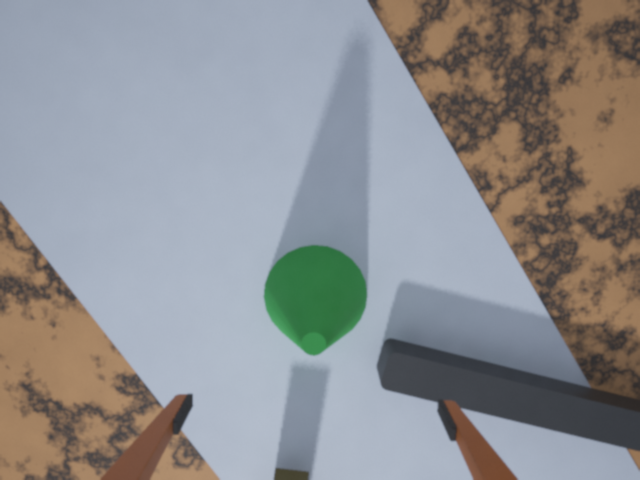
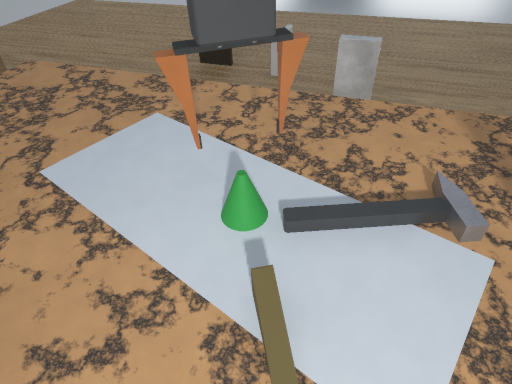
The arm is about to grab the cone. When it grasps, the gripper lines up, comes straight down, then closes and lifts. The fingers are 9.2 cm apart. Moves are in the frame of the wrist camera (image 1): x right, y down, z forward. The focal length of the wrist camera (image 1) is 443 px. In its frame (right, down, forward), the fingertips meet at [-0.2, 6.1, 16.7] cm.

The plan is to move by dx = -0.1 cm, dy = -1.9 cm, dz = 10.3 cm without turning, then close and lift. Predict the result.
It's held firmly, and lifts cleanly.
